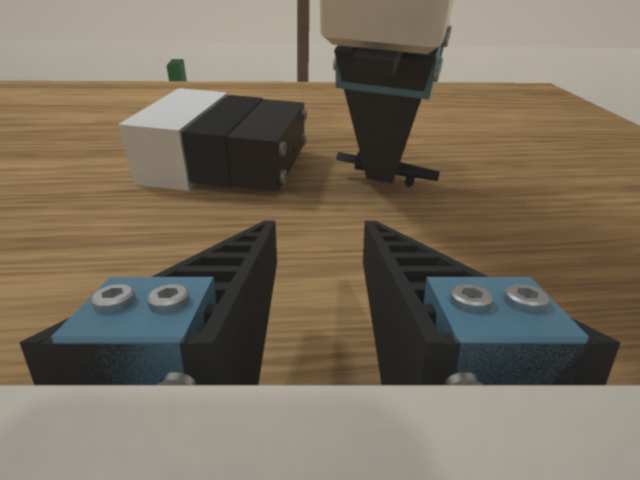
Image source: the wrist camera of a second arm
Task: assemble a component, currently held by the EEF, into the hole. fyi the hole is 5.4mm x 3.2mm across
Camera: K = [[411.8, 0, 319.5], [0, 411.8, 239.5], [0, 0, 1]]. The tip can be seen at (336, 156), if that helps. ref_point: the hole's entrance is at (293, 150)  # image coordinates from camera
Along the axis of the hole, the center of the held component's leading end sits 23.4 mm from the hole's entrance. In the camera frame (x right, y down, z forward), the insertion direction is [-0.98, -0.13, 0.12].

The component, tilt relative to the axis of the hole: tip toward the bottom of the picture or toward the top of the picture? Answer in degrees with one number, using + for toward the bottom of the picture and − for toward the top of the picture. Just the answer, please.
-5

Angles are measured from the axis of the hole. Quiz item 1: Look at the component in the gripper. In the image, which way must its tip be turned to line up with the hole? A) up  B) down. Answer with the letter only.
B

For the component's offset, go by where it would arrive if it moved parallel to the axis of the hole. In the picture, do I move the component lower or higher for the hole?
Move it higher in the picture.

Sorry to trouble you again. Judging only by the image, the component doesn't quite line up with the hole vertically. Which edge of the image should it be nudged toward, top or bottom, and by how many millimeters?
Top, 0.8 mm

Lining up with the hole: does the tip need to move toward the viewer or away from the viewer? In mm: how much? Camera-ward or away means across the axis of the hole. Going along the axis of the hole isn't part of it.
Can't tell exactly from this view: probably between 11.0 mm toward and 1.0 mm away. I'd look again from closer, or from another side.

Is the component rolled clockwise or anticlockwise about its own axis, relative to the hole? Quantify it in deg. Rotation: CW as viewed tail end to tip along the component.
Hard to tell from this view: somewhere between 15° anticlockwise and 68° anticlockwise. I'd look again from closer, or from another side.

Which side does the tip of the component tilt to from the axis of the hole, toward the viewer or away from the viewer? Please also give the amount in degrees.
3° away
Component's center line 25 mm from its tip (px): (382, 165)
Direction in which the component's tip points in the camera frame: [-0.96, -0.22, 0.15]
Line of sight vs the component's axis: 81°
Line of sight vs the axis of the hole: 78°
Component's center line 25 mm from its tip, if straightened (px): (382, 161)
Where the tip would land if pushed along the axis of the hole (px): (294, 152)
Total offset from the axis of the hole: 2.9 mm
